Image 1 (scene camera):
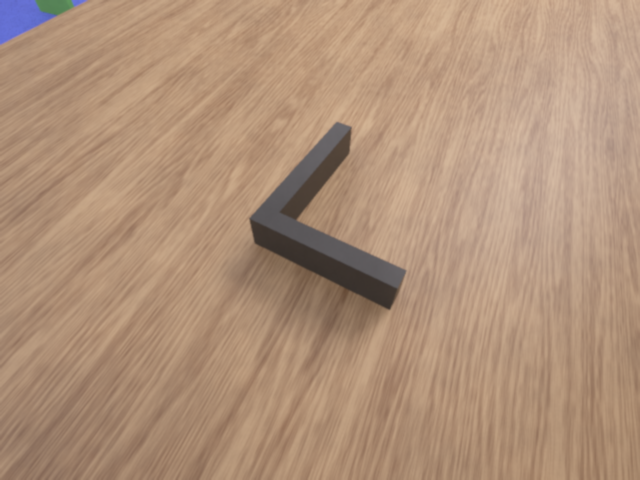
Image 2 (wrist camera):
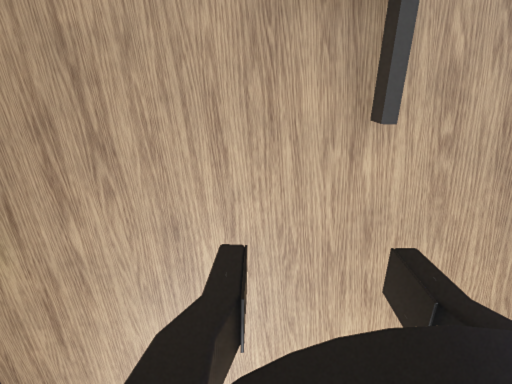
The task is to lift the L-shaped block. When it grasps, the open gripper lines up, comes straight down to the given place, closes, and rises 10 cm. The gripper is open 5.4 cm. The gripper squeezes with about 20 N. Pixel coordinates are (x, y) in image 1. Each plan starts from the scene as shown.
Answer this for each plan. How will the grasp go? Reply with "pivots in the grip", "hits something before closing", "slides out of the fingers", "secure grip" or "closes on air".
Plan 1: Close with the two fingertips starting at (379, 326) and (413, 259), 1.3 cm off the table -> secure grip
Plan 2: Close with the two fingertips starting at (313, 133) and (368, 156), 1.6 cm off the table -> secure grip
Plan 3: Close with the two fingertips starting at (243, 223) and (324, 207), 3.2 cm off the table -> closes on air
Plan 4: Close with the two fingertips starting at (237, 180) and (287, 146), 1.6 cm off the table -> closes on air
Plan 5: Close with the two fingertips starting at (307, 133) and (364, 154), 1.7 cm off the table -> secure grip
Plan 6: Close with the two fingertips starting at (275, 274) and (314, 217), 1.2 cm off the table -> secure grip
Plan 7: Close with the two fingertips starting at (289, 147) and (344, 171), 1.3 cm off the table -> secure grip
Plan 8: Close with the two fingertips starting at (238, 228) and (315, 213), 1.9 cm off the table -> secure grip
